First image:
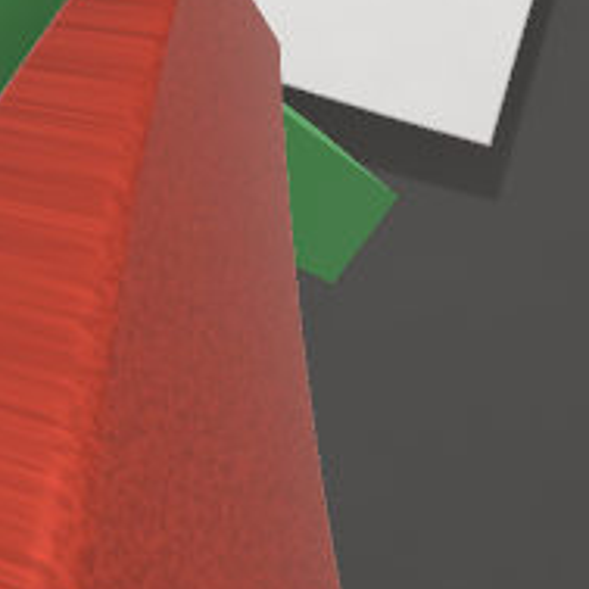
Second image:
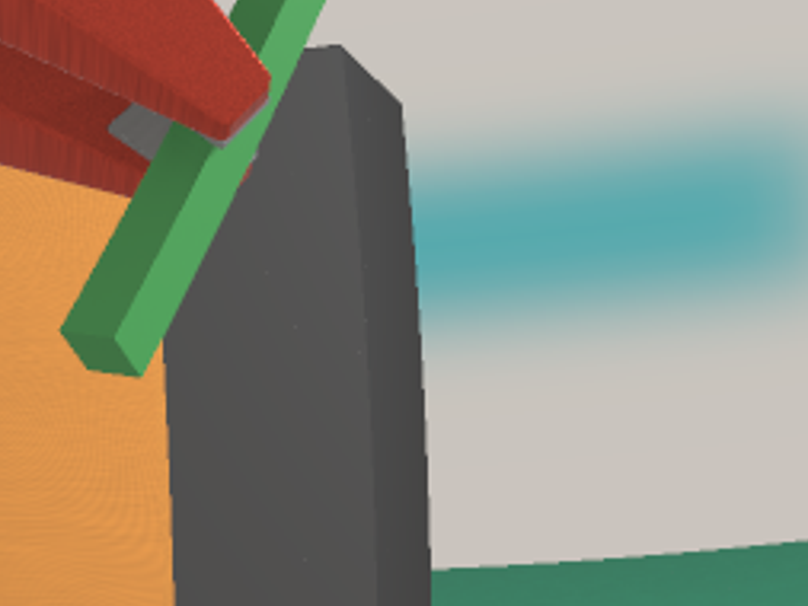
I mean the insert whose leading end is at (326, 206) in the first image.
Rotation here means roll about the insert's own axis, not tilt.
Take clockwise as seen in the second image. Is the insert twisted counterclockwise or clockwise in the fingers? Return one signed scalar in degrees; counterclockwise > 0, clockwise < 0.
+30
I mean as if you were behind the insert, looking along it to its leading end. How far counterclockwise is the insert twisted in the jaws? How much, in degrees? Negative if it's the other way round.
-30
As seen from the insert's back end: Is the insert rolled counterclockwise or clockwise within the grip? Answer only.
Clockwise
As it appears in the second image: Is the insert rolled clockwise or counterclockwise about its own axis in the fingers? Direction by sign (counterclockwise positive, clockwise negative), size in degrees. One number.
+30
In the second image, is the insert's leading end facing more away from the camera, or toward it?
Toward
